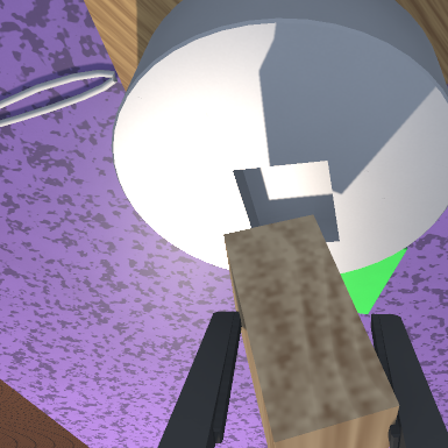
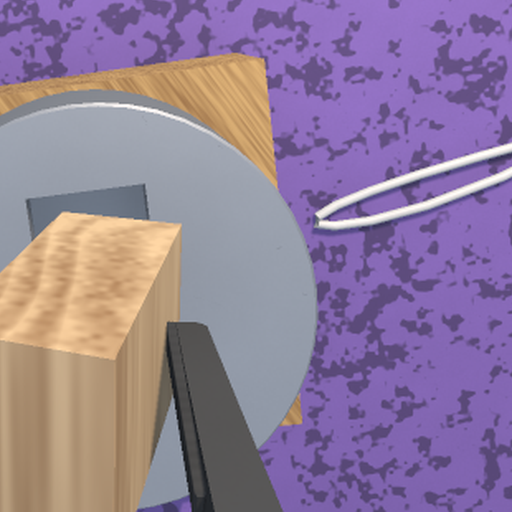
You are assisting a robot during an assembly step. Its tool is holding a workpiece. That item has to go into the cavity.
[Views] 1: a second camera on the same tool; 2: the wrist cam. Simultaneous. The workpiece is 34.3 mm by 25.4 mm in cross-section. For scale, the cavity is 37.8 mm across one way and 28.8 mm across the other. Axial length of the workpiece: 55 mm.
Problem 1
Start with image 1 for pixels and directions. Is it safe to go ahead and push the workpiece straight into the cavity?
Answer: Not yet. Swing the workpiece's tail end 17.1° left and 4.6° away from the camera, pivoting on its tip. Turn it 8.1° counterclockwise, as seen from its tail end. Shift the workpiece 4.5 mm right and 1.8 mm toward the camera. Then slide it straight in.
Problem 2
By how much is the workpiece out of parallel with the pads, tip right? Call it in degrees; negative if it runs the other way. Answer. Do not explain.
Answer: -17.4
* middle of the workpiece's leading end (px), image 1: (272, 264)
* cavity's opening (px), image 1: (289, 208)
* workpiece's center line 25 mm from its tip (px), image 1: (296, 337)
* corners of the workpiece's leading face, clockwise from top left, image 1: (223, 234), (313, 214), (313, 290), (235, 309)
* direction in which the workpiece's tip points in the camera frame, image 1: [-0.25, -0.61, 0.75]
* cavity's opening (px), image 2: (95, 266)
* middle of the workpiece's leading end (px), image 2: (119, 294)
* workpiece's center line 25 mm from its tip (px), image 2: (86, 352)
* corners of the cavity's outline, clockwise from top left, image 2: (25, 199), (145, 183), (164, 333), (47, 346)
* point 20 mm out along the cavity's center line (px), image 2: (98, 298)
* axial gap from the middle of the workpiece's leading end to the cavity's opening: 21.2 mm
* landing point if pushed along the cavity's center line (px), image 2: (114, 261)
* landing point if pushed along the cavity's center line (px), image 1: (275, 211)
